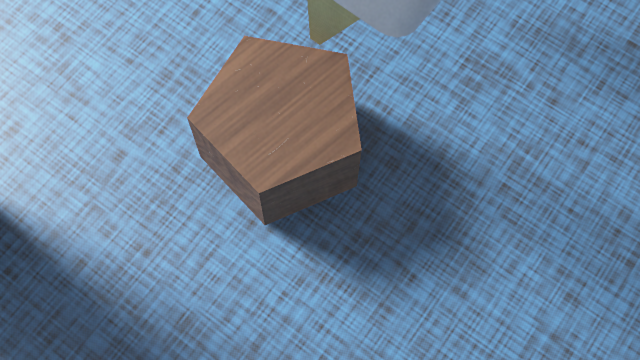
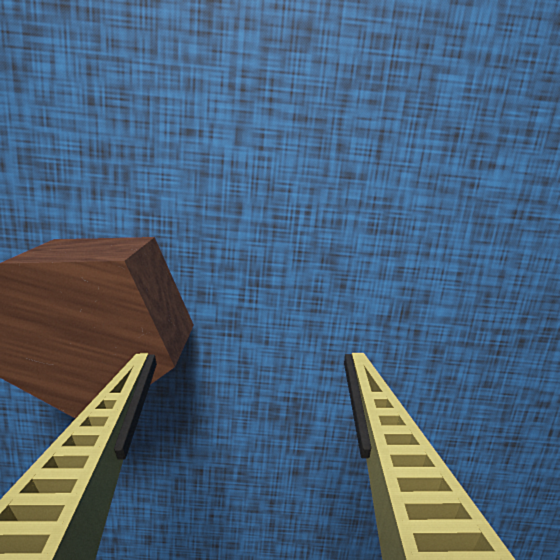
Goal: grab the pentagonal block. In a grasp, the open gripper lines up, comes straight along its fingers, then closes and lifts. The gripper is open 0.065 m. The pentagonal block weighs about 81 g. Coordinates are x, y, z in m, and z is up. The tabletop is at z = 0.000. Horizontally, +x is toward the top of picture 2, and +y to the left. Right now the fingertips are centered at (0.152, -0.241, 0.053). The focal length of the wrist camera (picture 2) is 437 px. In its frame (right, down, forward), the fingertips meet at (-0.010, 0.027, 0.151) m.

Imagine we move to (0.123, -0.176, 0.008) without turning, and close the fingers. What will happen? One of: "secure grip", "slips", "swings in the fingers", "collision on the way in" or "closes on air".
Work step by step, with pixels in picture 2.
Open fingertips: (46, 369) and (187, 368)
Their height above the table: 0.008 m
Way in: clear.
The fingers overlap it by 0.032 m from their tips.
They meet a corner or a slope.
That's too steep for friction to hold.
Answer: slips

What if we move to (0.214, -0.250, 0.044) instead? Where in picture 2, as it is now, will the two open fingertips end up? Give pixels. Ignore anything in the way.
(175, 175) and (377, 174)

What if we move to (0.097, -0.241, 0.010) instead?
(190, 420) and (326, 419)

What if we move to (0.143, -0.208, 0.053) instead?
(63, 381) and (248, 381)

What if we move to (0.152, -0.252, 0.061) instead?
(181, 371) and (379, 370)
